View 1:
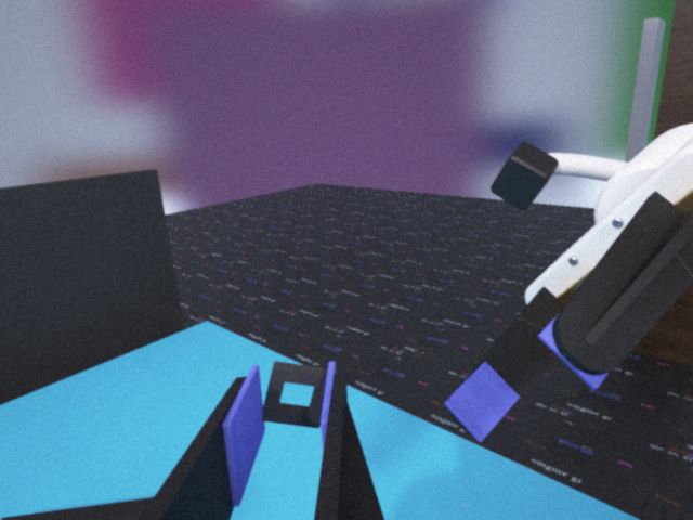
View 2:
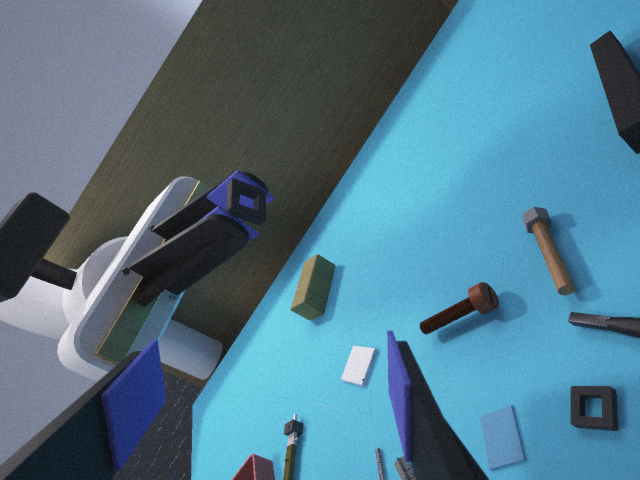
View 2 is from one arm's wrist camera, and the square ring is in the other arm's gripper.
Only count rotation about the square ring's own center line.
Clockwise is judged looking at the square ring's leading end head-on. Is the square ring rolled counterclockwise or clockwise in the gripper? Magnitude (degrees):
counterclockwise, 17.6°
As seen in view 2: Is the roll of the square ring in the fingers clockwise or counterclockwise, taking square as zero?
counterclockwise
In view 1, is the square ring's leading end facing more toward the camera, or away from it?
away
